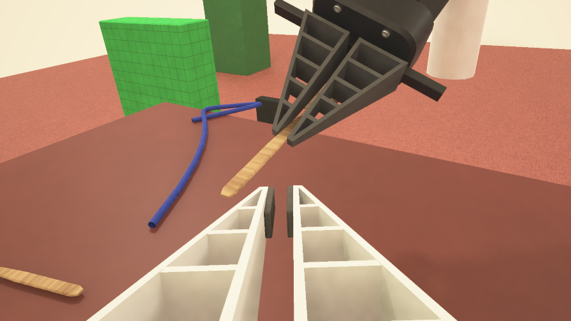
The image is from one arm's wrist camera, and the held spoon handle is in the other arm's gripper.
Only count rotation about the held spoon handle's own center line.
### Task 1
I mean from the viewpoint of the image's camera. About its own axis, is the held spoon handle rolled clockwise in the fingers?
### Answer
No
